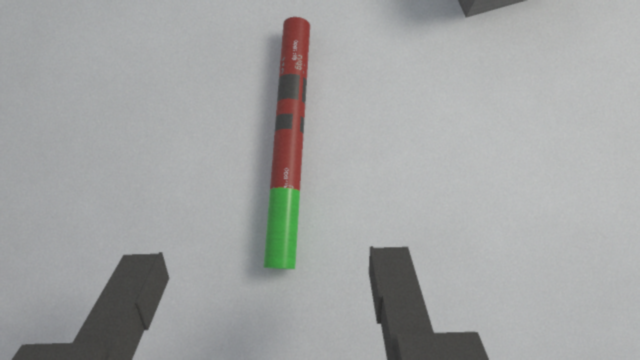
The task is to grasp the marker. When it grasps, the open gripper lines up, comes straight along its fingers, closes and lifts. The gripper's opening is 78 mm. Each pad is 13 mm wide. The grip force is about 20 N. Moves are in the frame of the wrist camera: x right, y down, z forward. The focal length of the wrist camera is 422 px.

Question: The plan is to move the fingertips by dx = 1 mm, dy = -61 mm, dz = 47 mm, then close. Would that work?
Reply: No
